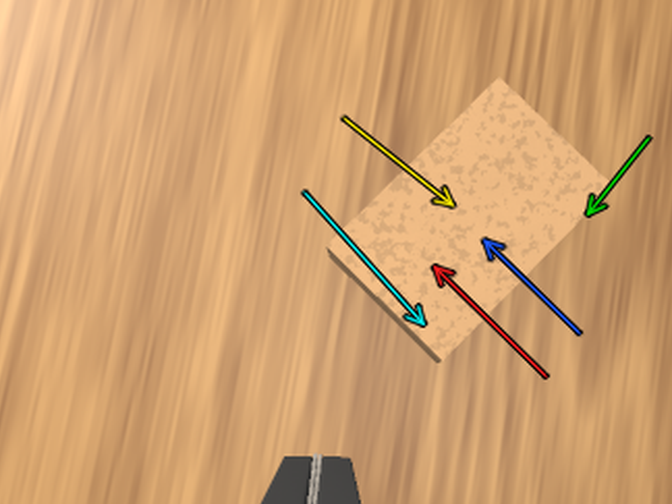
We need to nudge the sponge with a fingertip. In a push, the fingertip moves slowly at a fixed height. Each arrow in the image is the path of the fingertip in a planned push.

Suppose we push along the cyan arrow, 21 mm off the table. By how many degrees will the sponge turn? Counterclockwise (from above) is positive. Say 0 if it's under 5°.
43
